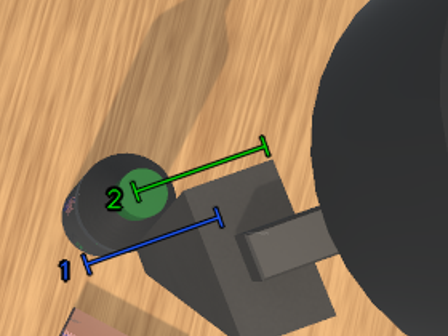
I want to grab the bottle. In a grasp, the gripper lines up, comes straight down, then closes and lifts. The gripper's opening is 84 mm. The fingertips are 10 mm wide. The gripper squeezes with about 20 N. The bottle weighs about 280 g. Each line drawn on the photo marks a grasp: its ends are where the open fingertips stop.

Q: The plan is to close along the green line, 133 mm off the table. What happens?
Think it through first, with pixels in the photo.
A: Open fingertips: [135, 191] and [265, 146]
Way in: a finger hits the bottle at [140, 195].
Answer: A finger hits the bottle on the way in.
